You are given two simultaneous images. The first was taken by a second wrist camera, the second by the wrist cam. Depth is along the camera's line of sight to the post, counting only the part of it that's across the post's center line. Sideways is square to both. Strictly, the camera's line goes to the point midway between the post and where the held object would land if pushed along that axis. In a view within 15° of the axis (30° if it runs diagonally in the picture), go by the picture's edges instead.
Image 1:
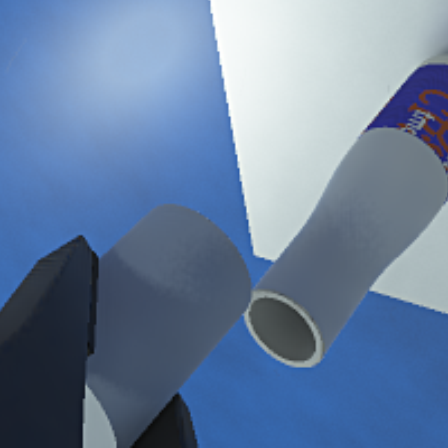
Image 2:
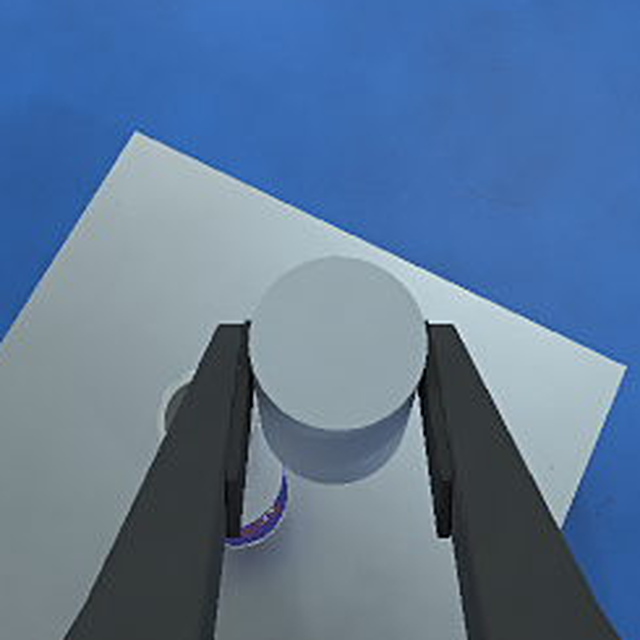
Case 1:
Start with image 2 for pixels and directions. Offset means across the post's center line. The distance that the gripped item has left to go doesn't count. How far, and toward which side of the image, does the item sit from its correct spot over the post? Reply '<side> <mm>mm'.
right 18.0mm

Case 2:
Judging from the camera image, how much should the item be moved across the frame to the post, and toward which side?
18.0 mm toward the left

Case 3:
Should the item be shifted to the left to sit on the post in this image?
Yes

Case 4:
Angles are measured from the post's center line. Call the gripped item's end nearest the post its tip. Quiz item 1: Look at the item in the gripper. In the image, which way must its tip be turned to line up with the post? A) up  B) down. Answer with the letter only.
A
